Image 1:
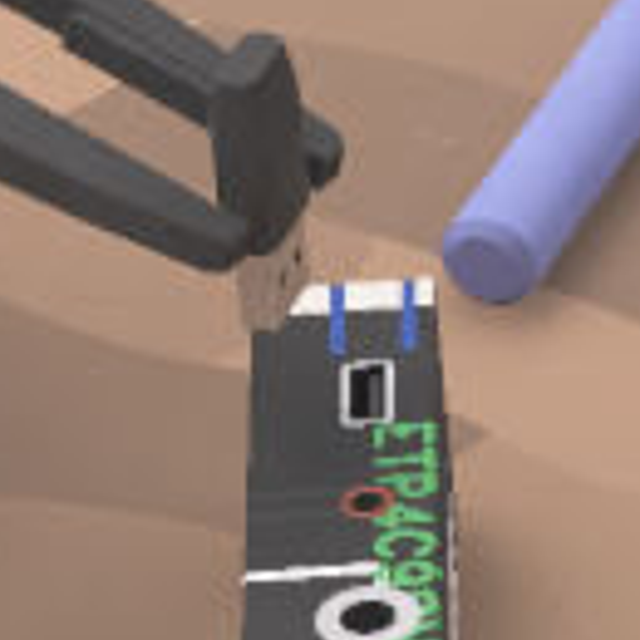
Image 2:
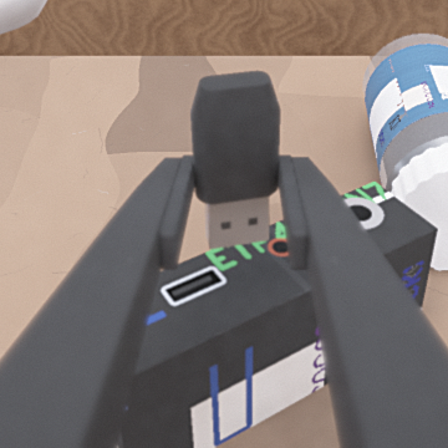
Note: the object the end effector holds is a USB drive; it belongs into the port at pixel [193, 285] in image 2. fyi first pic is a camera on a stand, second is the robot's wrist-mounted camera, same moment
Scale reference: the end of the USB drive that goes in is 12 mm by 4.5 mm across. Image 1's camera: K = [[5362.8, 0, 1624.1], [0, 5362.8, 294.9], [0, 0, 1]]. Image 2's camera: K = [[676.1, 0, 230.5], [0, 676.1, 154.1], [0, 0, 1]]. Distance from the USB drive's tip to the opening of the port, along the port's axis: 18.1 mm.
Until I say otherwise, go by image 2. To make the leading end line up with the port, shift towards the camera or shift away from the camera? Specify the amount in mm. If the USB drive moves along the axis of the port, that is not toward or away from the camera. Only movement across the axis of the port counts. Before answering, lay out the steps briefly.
Image 2: leading end at (237, 238), port at (193, 285)
Image 1: leading end at (277, 304), port at (367, 393)
Let g be the gap along the axis, d the offset away from image 2's camera, and s the offset to the right in image 2
s ≈ 9.5 mm
In image 2 it looks 8.6 mm out along the axis: 0.71 g + 0.71 d - 0.03 s = 8.6
In image 1 it looks 12.0 mm out along the axis: 0.82 g - 0.3 d - 0.48 s = 12.0
Solving: g = 18.1 mm, d = -5.6 mm
=> Away, 5.6 mm
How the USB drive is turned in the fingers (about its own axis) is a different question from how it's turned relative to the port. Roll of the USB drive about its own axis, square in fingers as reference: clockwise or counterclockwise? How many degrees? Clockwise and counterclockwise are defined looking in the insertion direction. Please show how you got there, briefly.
Across its leading end, its midline runs from (207, 242) to (266, 233)
Square in the fingers, that would run from (207, 238) to (267, 238)
So it's rolled about 13° counterclockwise
=> Counterclockwise, 13°
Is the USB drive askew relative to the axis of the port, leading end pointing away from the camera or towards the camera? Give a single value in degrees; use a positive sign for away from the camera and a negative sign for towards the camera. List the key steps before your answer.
If it were straight, the USB drive would be seen about 49° from end-on
It's seen about 49° from end-on
Its top leans 49 - 49 = 0°
=> 0
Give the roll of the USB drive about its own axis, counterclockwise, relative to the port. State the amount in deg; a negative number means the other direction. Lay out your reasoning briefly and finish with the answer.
Across its leading end, its midline runs from (207, 242) to (266, 233)
Matched to the port, that would run from (211, 249) to (262, 227)
So it's rolled about 19° clockwise
=> -19
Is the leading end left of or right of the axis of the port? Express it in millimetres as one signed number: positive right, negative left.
9.5
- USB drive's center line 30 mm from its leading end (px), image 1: (253, 98)
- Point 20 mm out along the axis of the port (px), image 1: (354, 261)
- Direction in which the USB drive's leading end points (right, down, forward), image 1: [-0.04, 0.83, 0.56]
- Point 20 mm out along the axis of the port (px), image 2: (189, 215)
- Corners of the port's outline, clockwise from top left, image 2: (164, 289), (212, 268), (223, 281), (174, 303)
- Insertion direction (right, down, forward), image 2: [0.02, 0.83, 0.56]
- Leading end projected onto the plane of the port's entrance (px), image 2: (238, 302)
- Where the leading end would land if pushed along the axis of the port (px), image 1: (290, 424)
